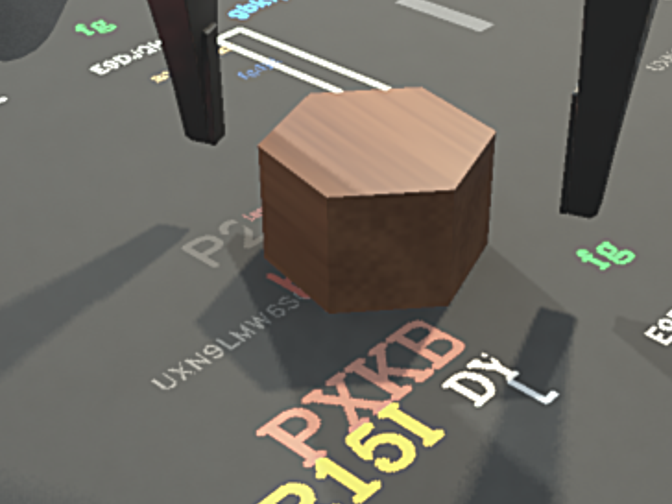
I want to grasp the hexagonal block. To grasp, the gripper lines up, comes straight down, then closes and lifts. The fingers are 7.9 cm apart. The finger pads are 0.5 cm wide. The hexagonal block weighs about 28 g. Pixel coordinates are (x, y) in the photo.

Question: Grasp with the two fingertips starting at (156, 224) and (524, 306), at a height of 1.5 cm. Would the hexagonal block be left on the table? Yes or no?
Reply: Yes
